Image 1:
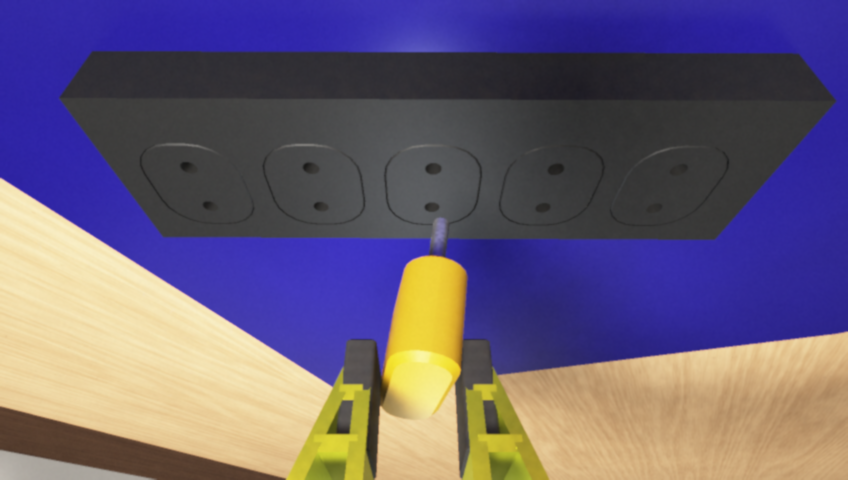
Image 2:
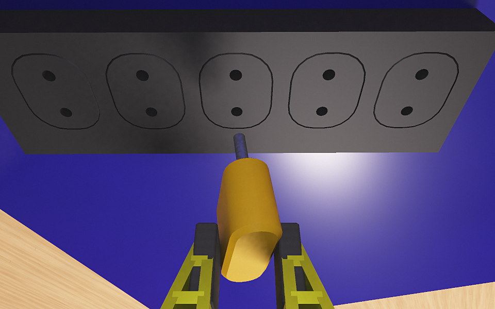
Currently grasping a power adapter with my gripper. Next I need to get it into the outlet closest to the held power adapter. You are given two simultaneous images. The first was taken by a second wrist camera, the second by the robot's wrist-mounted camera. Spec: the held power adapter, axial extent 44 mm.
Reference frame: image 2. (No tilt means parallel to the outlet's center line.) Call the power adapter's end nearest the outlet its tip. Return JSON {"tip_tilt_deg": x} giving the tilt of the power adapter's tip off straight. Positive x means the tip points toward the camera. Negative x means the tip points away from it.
{"tip_tilt_deg": 4}
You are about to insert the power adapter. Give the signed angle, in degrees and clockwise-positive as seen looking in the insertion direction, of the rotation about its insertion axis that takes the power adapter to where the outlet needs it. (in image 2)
-9°
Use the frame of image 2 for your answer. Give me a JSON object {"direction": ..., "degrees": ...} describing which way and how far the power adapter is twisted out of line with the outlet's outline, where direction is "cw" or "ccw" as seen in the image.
{"direction": "cw", "degrees": 9}
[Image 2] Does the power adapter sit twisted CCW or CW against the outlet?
It sits twisted 9° CW.
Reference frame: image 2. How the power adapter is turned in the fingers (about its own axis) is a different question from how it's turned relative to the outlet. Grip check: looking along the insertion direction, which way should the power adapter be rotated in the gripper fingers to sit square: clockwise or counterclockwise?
Counterclockwise
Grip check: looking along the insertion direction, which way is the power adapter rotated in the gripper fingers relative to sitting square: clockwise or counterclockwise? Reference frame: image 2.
Clockwise
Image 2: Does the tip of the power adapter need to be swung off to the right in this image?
Yes.
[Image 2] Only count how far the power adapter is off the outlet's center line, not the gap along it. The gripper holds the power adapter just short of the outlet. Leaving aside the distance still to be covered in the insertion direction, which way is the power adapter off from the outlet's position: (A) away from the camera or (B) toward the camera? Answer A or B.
A
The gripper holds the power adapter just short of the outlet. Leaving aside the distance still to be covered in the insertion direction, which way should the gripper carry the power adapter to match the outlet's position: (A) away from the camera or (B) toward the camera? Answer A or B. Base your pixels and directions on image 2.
B
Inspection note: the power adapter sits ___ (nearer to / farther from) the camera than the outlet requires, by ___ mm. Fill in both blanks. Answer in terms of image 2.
Farther from, 8.5 mm
